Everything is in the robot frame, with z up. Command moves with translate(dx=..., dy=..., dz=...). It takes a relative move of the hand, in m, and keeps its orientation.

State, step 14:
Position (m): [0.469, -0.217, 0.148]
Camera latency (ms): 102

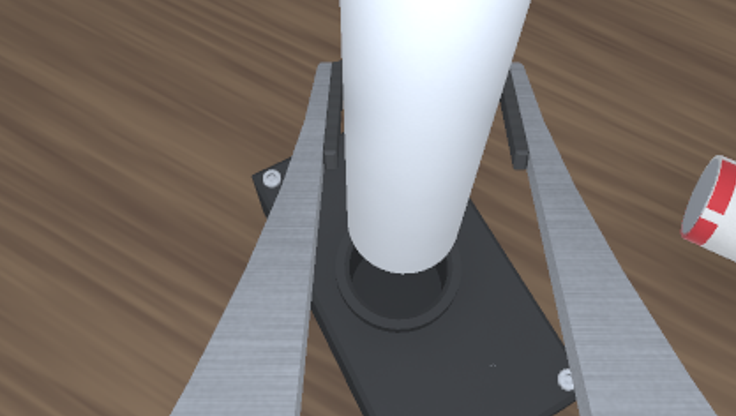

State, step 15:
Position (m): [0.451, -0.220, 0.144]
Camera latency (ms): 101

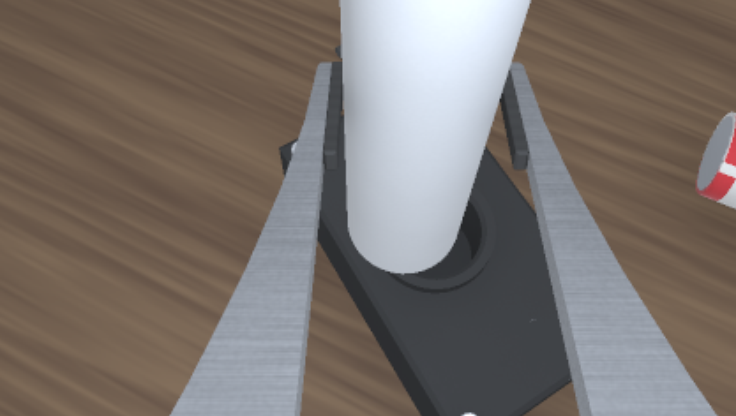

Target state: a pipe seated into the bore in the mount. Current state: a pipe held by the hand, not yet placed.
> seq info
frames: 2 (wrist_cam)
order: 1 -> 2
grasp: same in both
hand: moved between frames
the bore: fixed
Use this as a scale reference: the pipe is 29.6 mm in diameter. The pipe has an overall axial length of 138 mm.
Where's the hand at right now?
[0.451, -0.220, 0.144]

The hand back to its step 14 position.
translate(dx=0.018, dy=0.003, dz=0.004)
